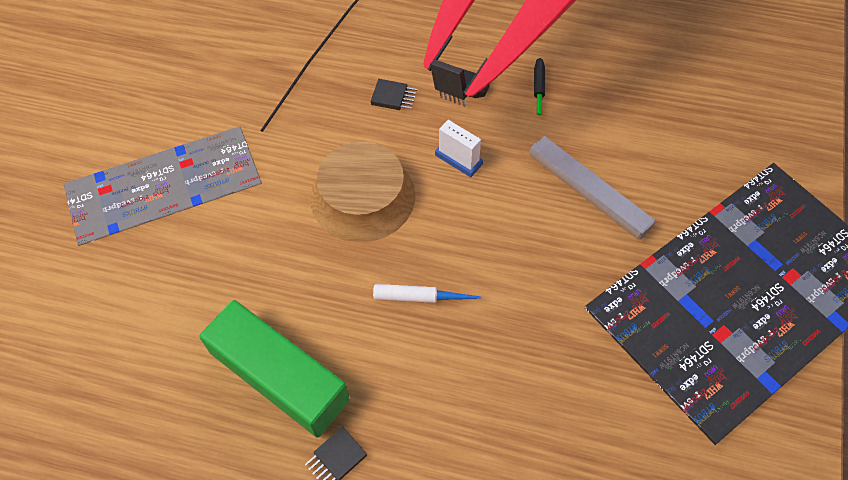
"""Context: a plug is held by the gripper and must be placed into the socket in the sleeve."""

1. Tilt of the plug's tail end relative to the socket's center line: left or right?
left

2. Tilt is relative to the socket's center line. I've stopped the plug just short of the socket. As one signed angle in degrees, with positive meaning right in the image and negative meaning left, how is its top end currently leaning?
-9°

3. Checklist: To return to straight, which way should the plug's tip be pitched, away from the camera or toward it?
The tip should be pitched 6° away from the camera.

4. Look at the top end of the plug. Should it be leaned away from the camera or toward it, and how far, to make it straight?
Toward the camera, 6 degrees
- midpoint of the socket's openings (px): (460, 133)
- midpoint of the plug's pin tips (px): (453, 101)
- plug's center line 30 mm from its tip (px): (446, 66)
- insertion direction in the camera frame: [0.01, 0.48, 0.88]
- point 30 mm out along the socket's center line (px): (461, 105)
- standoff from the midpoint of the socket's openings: 35 mm
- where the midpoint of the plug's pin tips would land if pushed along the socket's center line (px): (451, 134)
